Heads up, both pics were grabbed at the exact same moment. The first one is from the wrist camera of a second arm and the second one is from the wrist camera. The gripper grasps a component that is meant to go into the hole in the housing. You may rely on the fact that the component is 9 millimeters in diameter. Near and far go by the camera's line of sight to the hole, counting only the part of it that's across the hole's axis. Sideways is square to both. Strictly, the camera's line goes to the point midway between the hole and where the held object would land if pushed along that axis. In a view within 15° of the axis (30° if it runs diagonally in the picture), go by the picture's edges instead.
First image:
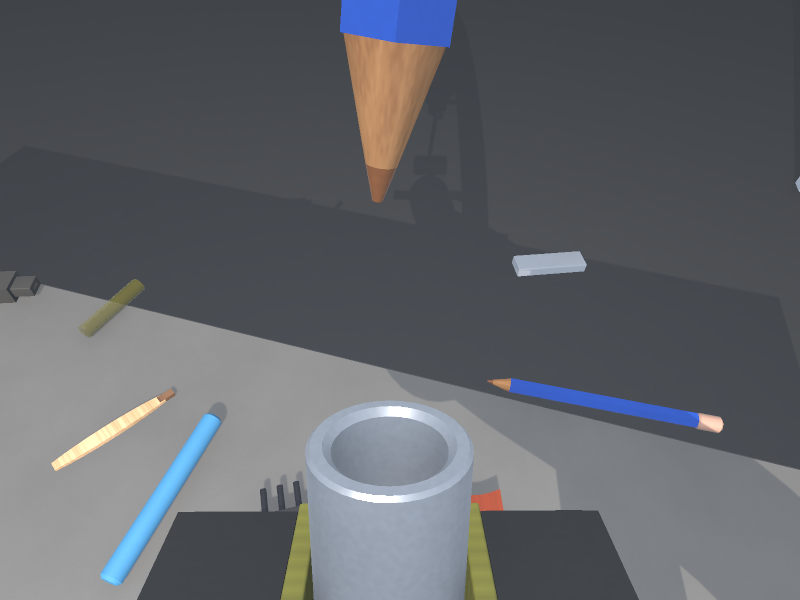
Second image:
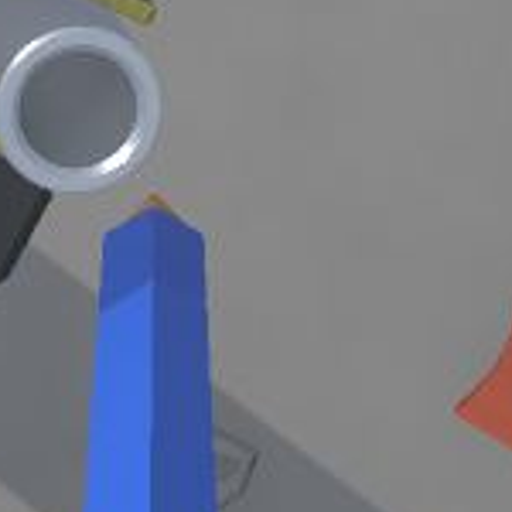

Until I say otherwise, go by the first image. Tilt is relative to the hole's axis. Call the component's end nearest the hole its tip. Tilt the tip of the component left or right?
Right
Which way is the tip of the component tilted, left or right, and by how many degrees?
Left, 6 degrees
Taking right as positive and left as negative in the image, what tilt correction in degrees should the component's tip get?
6°
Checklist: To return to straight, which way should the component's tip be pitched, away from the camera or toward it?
The tip should be pitched 11° toward the camera.
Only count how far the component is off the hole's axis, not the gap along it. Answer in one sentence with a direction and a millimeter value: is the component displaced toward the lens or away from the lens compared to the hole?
It is displaced 1.8 mm away from the lens.
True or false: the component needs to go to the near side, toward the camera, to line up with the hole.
True
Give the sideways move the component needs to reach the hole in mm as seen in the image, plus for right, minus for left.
+1.1 mm
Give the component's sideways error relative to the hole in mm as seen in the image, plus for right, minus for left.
-1.1 mm
